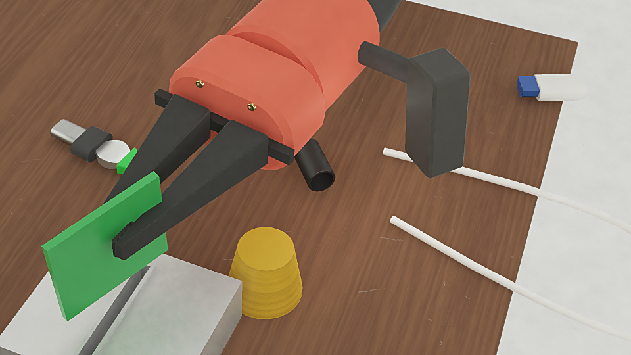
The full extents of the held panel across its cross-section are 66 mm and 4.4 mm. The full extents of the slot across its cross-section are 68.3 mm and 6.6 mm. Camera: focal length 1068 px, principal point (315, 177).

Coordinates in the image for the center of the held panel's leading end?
(116, 282)
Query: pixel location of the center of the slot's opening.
(115, 308)
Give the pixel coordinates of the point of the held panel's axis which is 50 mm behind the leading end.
(106, 230)
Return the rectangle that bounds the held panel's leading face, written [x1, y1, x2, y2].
[62, 245, 167, 321]
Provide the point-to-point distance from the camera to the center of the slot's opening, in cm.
59.3 cm
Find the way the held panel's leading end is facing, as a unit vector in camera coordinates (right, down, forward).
[-0.05, 0.59, 0.81]
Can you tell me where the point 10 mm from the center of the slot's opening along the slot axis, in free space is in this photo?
(114, 297)
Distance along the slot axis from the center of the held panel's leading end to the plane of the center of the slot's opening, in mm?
18.4 mm
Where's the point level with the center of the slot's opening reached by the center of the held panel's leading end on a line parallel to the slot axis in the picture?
(119, 303)
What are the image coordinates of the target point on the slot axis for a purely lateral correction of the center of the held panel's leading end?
(113, 287)
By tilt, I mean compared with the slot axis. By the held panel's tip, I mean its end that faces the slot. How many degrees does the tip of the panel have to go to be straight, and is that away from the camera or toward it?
8°, toward the camera
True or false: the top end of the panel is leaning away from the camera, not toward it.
False
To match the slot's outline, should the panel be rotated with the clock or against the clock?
against
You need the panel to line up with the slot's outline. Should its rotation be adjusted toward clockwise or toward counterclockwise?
It should be adjusted toward counterclockwise.
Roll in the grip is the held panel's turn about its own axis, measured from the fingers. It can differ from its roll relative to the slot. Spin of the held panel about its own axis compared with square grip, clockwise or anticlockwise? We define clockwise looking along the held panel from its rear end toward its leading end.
clockwise
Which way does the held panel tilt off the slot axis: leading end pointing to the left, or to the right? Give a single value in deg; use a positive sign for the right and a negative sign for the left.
+2
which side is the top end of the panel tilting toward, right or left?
left
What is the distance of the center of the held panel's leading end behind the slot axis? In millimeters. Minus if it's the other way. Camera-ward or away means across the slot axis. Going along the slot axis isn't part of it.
+3.0
